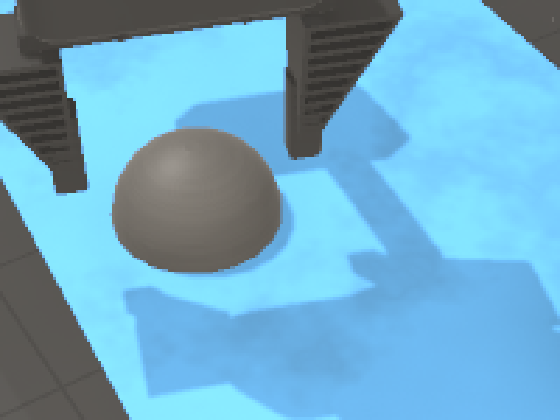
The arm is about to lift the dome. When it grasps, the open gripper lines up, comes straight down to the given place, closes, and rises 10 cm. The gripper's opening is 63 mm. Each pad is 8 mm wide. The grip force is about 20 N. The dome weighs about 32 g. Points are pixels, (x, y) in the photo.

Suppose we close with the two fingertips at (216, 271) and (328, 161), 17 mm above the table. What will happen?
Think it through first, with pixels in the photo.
Way in: clear.
Between the pads: nothing. They close 5 mm to the side of it.
Answer: The fingers miss it, and close on air.
